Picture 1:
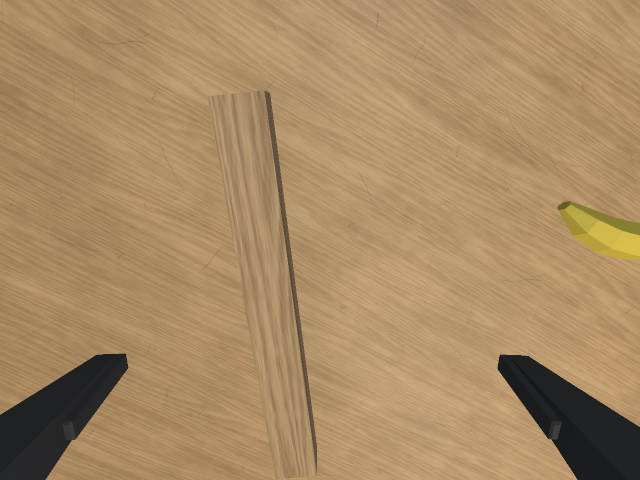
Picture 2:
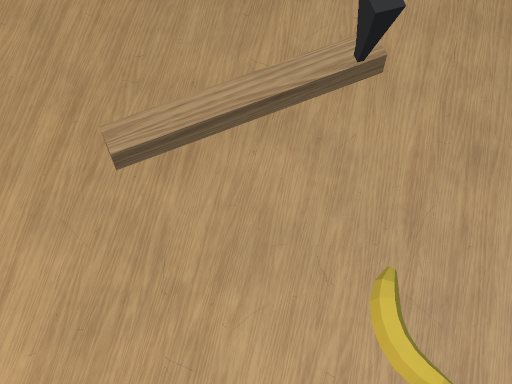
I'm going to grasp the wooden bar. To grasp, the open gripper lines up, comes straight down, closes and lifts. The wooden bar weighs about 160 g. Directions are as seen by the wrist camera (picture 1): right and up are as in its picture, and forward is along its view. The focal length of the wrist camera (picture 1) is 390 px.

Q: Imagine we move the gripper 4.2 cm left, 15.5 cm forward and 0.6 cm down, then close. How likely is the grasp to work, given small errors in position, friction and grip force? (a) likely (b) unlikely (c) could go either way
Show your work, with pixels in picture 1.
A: Open fingertips: (178, 299) and (333, 300)
Their height above the table: 1.8 cm
Way in: clear.
The fingers overlap it by 1.2 cm from their tips.
Width at the pads: 3.2 cm
Once gripped, the pads press on it about 5° from head-on.
Weight: about 160 g
Center of mass: (273, 306), 0.7 cm horizontally from the middle of where it's gripped
The pads can hold that.
Answer: a

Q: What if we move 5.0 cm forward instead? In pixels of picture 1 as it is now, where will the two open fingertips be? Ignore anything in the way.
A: (187, 322) and (442, 323)

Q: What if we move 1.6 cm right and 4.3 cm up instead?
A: (184, 209) and (553, 213)

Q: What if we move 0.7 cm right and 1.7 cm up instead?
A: (152, 300) and (521, 302)
